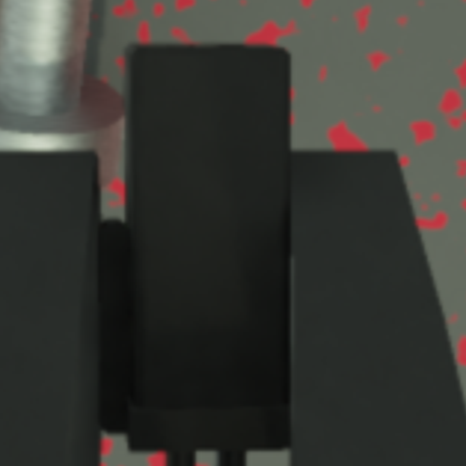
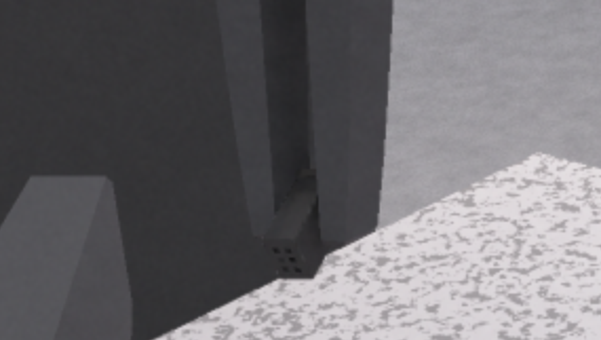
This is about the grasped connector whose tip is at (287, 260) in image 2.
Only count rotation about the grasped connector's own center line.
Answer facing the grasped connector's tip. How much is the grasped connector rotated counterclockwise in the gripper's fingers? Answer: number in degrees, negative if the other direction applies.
+5

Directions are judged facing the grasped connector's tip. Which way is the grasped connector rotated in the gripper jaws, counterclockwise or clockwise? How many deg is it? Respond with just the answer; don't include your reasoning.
counterclockwise, 5 degrees
